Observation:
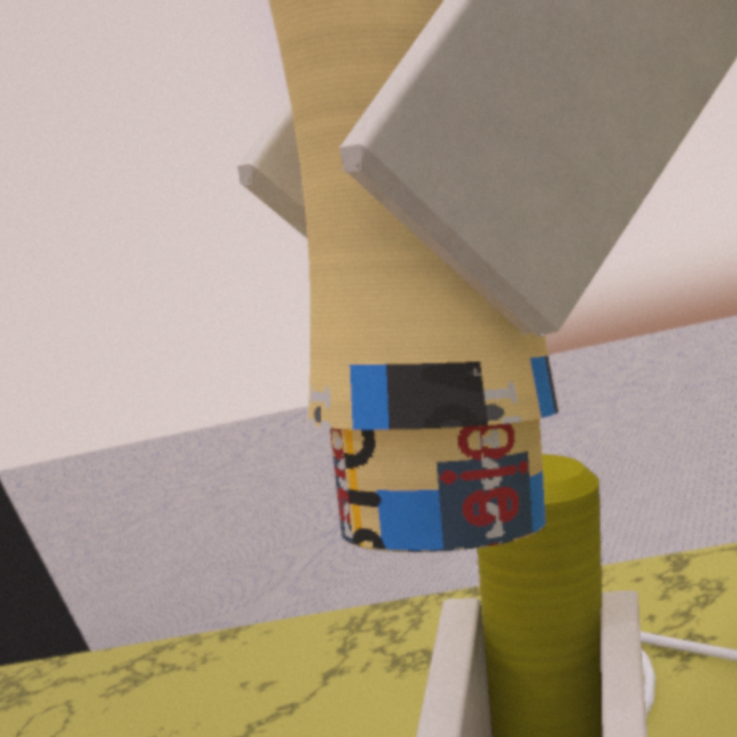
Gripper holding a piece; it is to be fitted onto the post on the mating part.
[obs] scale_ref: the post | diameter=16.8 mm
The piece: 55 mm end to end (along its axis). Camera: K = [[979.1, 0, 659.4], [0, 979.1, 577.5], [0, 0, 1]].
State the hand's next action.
Tilt the piece's rear end 9° toward the viewer, pivoting on its leading end. Move the piece 10.9 mm to the right and 24.7 mm away from the viewer. Then slide it straight on.
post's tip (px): (535, 468)
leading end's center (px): (445, 529)
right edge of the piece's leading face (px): (545, 523)
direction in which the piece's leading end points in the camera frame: [0.02, 0.96, 0.26]
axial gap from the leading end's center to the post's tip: 1.8 mm
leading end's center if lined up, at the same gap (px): (534, 455)
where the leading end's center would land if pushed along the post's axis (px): (447, 544)
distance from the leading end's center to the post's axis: 27.0 mm
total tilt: 9°
